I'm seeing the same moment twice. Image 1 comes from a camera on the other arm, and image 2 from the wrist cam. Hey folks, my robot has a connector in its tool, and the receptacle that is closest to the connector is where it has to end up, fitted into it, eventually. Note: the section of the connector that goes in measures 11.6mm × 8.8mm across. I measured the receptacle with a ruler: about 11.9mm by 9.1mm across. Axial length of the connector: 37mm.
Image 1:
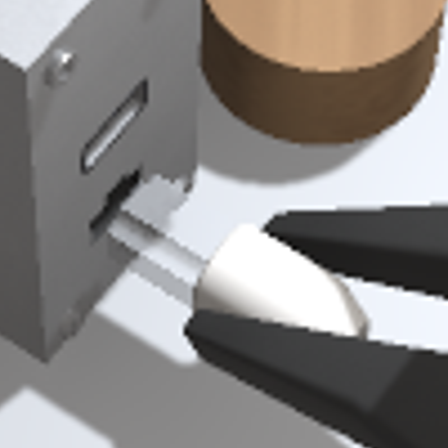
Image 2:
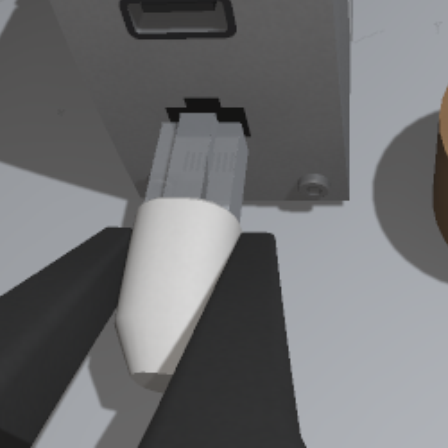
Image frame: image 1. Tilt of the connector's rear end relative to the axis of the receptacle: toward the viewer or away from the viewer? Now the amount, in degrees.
0°

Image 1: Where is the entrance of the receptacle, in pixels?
(116,205)

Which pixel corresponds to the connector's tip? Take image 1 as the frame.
(130,214)

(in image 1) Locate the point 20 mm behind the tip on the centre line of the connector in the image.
(248,286)

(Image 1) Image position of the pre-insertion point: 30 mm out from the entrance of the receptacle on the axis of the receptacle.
(293,315)

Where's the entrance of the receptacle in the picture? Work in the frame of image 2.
(208,122)

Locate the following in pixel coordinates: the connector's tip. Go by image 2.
(206,135)

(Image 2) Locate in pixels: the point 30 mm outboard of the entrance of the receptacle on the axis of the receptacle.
(177,310)

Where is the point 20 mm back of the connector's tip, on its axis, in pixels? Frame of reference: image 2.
(185,257)

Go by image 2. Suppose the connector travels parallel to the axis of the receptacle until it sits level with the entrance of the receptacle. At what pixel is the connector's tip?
(208,122)

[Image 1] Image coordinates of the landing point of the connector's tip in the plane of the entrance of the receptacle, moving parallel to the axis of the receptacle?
(116,205)
